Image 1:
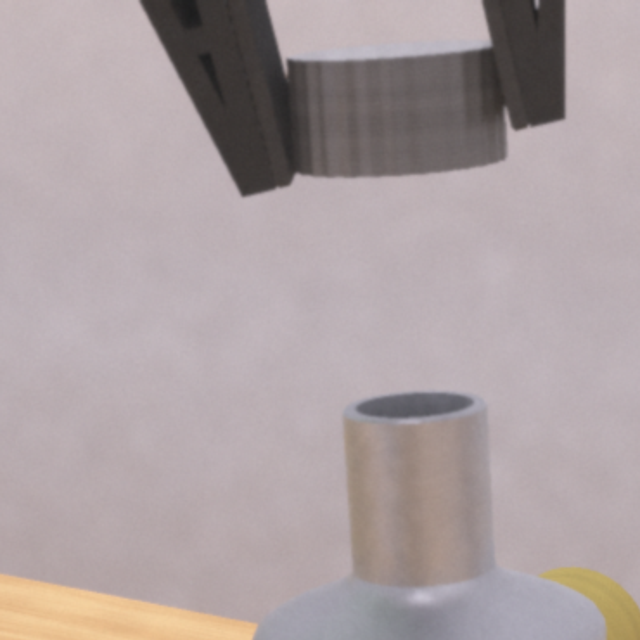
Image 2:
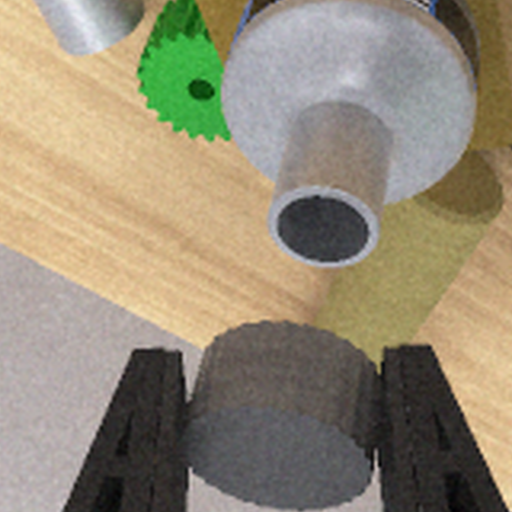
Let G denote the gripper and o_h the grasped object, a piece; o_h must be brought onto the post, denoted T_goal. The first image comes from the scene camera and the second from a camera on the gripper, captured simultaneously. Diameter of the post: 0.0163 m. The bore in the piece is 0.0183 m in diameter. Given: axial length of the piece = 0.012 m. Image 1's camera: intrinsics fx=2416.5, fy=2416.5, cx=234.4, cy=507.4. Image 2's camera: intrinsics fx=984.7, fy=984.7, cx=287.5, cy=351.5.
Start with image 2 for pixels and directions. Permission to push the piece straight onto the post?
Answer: Yes. It's lined up and straight, so guide it straight on.
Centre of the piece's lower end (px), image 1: (400, 163)
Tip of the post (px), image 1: (414, 405)
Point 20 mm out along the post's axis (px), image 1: (404, 227)
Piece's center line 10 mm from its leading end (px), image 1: (395, 71)
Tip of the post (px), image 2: (322, 230)
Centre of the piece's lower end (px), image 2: (291, 379)
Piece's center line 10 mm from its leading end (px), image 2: (278, 446)
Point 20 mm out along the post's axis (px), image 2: (300, 339)
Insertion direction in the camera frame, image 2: [0.16, -0.78, 0.60]
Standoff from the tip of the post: 27.1 mm
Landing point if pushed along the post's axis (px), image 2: (322, 226)
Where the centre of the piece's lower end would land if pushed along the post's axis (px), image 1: (414, 406)
